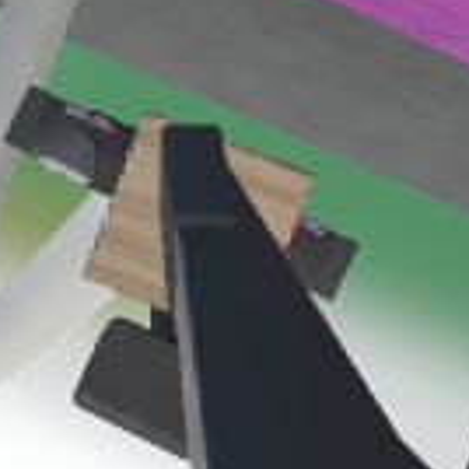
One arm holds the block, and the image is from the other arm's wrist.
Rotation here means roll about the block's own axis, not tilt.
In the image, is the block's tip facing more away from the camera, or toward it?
Toward

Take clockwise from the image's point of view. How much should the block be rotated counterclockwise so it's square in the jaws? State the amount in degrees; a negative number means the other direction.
-5
